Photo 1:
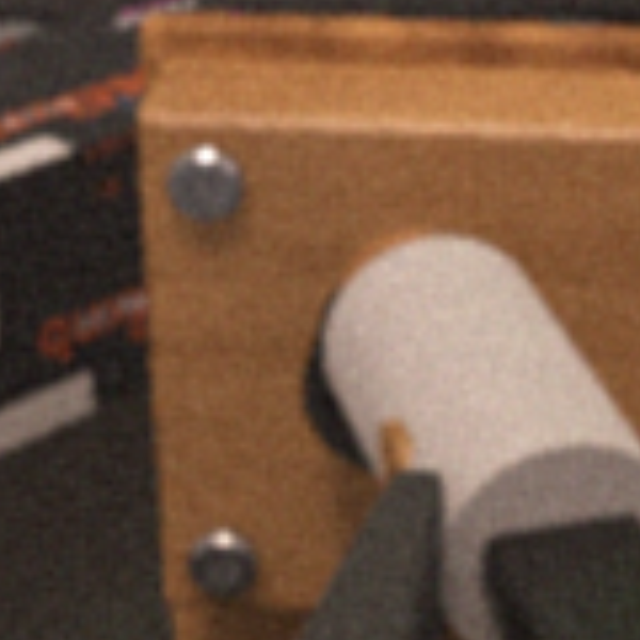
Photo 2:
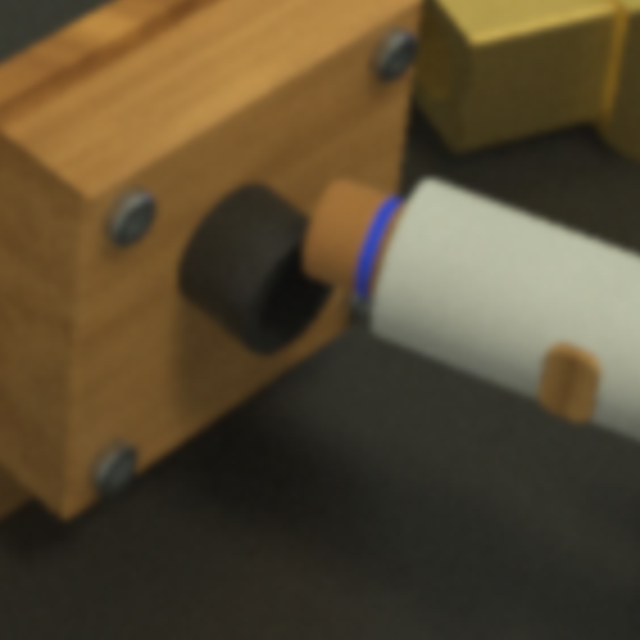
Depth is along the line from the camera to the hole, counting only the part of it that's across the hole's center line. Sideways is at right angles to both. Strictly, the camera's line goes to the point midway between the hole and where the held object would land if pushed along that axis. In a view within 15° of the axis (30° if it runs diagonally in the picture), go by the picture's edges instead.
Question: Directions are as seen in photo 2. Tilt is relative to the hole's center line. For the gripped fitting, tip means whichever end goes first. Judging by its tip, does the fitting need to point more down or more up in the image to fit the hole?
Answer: up

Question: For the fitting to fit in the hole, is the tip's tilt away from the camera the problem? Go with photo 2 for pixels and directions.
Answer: No

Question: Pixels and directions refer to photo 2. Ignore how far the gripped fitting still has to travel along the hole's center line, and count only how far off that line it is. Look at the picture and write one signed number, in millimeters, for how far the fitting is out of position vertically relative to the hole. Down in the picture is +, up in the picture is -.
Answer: -7.4 mm

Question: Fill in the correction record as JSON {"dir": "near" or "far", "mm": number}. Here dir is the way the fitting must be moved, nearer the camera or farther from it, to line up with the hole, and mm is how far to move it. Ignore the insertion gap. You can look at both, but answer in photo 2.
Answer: {"dir": "far", "mm": 7.5}

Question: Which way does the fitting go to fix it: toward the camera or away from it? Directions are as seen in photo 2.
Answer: Away from the camera, 7.5 mm.

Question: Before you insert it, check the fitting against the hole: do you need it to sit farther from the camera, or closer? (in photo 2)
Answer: Farther
